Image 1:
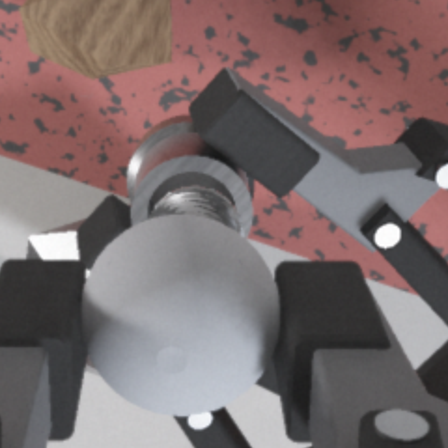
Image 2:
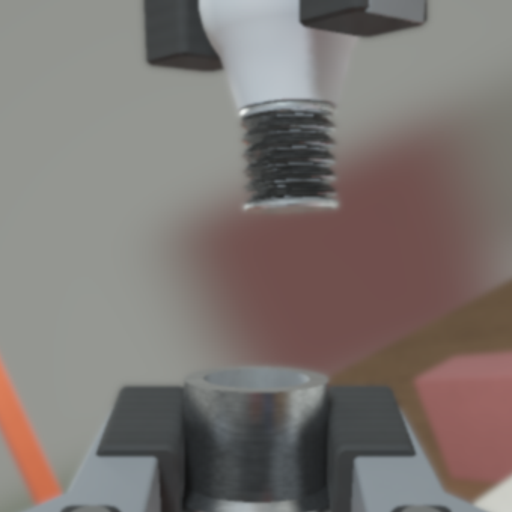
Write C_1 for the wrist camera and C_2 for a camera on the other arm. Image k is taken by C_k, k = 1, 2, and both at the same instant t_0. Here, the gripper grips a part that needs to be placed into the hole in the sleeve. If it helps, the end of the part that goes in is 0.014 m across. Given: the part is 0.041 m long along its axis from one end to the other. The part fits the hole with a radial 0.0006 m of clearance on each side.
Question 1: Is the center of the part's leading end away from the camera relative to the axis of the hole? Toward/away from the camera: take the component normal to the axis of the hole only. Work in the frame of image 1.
no
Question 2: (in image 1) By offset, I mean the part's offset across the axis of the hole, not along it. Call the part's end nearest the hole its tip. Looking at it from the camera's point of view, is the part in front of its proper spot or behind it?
front
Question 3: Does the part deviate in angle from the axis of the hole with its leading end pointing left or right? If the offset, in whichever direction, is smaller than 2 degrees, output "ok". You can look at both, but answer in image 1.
right
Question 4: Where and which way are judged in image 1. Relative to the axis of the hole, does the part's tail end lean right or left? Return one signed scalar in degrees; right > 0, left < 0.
-4.3
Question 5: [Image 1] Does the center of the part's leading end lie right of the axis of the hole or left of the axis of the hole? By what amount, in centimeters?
right, 0.06 cm
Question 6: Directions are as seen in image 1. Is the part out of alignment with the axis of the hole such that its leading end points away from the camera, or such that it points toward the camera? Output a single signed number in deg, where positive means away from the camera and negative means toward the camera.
0.3
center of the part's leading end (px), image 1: (195, 229)
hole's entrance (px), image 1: (191, 214)
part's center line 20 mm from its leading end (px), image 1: (185, 284)
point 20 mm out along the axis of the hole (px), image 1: (192, 259)
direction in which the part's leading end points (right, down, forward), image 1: [0.09, -0.34, 0.94]
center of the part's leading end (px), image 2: (291, 210)
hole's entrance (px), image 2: (256, 378)
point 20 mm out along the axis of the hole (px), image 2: (257, 236)
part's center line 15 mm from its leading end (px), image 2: (287, 101)
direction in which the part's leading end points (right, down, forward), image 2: [0.04, 0.99, 0.10]
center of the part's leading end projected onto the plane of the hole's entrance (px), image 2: (289, 373)
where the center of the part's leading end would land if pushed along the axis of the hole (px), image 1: (194, 179)
